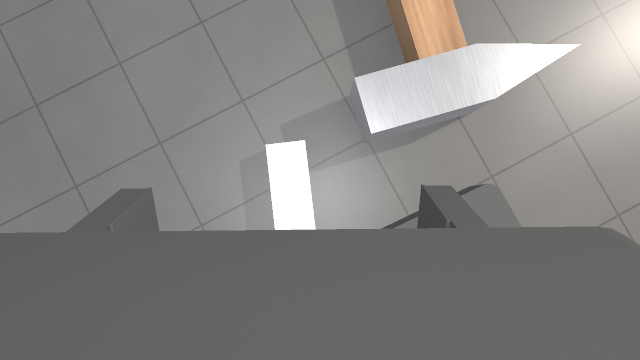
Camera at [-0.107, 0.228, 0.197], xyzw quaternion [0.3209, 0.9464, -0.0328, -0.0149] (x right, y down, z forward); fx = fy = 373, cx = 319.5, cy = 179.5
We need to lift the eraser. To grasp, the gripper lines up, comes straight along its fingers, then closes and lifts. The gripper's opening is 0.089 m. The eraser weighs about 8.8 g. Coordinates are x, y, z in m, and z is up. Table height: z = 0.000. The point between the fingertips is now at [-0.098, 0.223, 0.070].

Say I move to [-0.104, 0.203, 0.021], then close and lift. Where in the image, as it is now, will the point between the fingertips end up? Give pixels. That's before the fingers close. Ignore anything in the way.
[279, 168]

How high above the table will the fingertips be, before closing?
0.021 m

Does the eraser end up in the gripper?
No

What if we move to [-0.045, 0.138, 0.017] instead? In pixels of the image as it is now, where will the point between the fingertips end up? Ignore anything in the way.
[103, 136]

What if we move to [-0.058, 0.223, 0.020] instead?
[228, 261]
